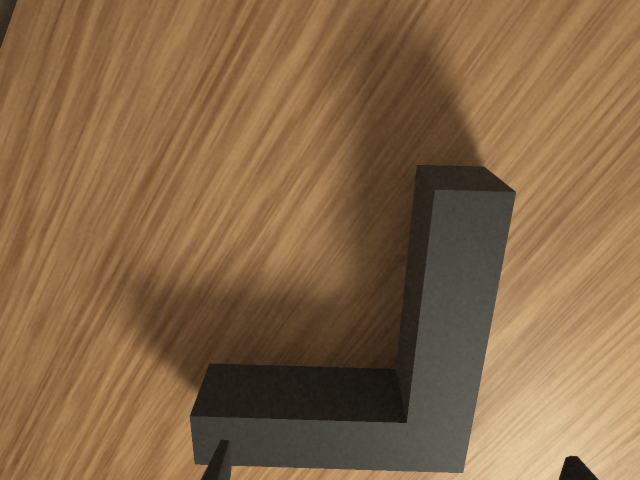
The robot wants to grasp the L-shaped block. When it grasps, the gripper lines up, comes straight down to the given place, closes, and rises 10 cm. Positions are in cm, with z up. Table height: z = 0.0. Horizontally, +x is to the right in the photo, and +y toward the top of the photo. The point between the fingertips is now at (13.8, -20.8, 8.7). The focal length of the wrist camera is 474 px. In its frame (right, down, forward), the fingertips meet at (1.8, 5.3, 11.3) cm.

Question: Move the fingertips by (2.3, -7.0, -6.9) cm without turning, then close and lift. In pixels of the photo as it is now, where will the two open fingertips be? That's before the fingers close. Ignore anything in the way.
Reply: (326, 449) and (510, 458)

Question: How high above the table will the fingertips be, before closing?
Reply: 1.8 cm

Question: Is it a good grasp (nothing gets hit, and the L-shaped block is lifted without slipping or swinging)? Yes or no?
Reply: No

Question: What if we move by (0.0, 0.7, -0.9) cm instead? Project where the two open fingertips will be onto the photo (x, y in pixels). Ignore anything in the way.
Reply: (235, 407) and (551, 421)

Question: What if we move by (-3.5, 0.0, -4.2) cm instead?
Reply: (149, 348) and (393, 359)
